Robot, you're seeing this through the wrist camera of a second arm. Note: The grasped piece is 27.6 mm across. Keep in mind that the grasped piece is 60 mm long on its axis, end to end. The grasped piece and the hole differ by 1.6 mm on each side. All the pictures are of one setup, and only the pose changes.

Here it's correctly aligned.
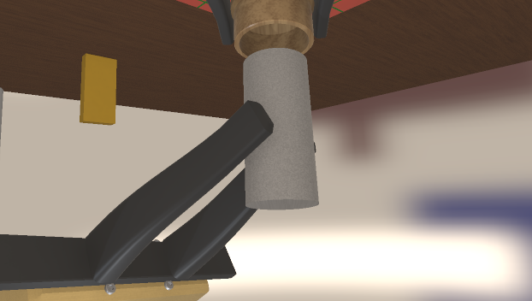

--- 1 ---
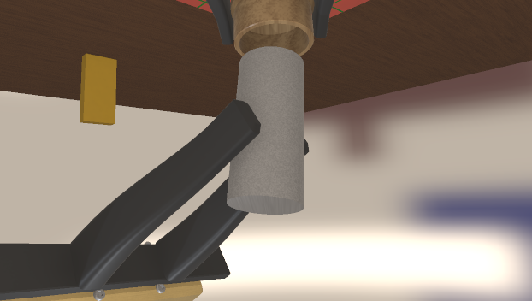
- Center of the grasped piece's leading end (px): (271, 66)
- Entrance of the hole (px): (273, 44)
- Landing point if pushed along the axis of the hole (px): (270, 41)
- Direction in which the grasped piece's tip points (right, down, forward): [0.08, -0.89, 0.44]

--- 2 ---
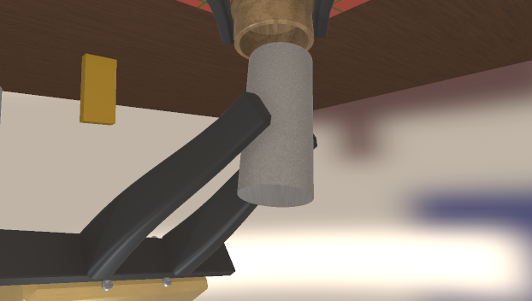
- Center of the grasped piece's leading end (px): (280, 62)
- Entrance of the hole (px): (273, 44)
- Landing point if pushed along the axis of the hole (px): (279, 44)
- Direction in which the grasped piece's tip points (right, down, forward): [0.09, -0.88, 0.47]

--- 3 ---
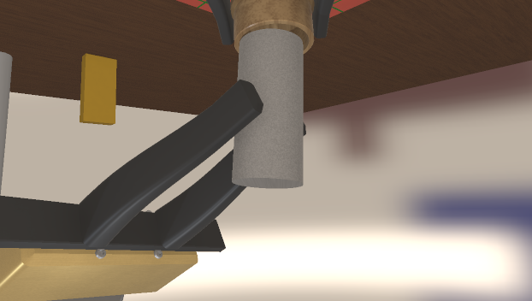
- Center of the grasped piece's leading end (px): (270, 45)
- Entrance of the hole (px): (273, 44)
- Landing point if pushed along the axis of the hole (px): (270, 41)
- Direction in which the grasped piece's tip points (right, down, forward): [0.05, -0.95, 0.31]

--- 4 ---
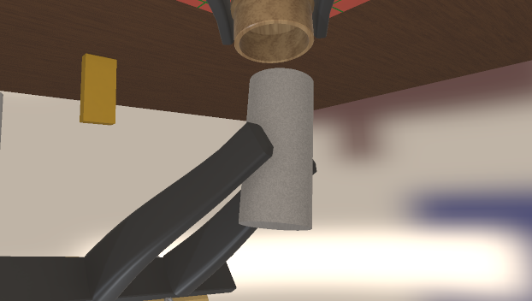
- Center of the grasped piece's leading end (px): (281, 83)
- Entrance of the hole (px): (273, 44)
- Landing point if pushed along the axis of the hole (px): (279, 47)
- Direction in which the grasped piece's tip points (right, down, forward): [0.08, -0.93, 0.36]
